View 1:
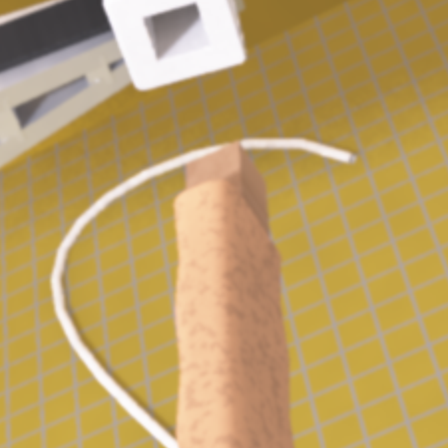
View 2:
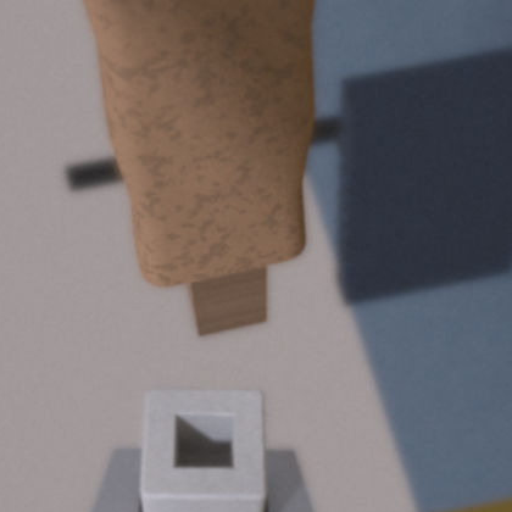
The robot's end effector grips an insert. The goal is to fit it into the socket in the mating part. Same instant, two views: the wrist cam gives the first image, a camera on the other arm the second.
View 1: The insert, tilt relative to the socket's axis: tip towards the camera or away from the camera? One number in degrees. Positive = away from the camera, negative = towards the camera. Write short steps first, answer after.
Tip at (226, 171)
30 mm back along its center line: (235, 366)
If it were straight, that would be at (266, 373)
The difference has a component of 11.2 px towards the camera
At about 6.85 px/mm, that's 11.2 / 6.85 = 1.6 mm
Its tail end leans asin(1.6 / 30) = 3° that way, so its tip points away from the camera
Answer: +3
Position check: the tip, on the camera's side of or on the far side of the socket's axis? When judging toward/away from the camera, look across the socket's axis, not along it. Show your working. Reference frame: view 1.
View 1: tip at (226, 171), socket at (177, 32)
View 2: tip at (225, 302), socket at (204, 440)
Let g be the gap along the axis, d the offset away from view 1's camera, and s the offset to the right in view 1
s ≈ 2.5 mm
In view 1 it looks 15.5 mm out along the axis: 0.59 g + 0.81 d - 0.01 s = 15.5
In view 2 it looks 1.7 mm across the axis (right is positive): 0.99 d + 0.12 s = 1.7
Solving: g = 24.4 mm, d = 1.4 mm
Answer: far side
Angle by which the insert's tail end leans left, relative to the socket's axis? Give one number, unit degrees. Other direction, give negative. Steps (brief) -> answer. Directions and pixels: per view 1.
Tip at (226, 171)
30 mm back along its center line: (235, 366)
If it were straight, that would be at (266, 373)
The difference has a component of 29.0 px left
At about 10.38 px/mm, that's 29.0 / 10.38 = 2.8 mm
Its tail end leans asin(2.8 / 30) = 5° that way, so its tip points right
Answer: +5
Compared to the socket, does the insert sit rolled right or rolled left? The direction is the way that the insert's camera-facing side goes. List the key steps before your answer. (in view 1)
Across its tip, its midline runs from (200, 182) to (252, 159)
Matched to the socket, that would run from (197, 177) to (254, 165)
So it's rolled about 13° left
Answer: left
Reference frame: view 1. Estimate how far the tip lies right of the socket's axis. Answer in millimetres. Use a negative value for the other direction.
+2.5
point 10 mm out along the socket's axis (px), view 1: (187, 84)
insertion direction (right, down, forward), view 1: [-0.16, -0.74, 0.65]
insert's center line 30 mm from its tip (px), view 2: (206, 71)
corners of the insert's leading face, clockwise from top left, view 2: (184, 280), (250, 266), (267, 323), (198, 339)
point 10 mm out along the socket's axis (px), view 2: (205, 397)
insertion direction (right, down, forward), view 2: [-0.05, 0.53, 0.85]
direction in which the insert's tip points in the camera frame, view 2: [0.01, 0.45, 0.89]
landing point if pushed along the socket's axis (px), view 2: (219, 422)
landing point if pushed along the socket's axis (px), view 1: (199, 38)
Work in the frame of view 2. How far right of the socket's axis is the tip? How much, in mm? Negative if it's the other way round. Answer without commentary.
+1.7
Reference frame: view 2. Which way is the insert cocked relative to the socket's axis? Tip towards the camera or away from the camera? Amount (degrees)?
away, 5 degrees
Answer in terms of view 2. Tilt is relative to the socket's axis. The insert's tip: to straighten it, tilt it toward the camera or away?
Toward, by 5°.
